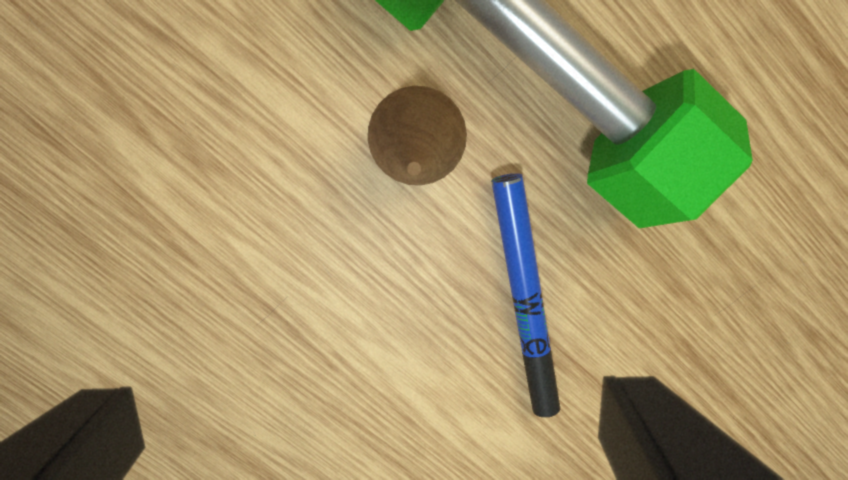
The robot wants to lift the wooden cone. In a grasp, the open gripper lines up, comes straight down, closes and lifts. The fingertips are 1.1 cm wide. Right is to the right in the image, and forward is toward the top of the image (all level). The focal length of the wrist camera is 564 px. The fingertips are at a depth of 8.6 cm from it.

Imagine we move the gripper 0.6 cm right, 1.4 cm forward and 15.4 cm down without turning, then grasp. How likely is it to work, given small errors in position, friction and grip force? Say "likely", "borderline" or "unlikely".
likely
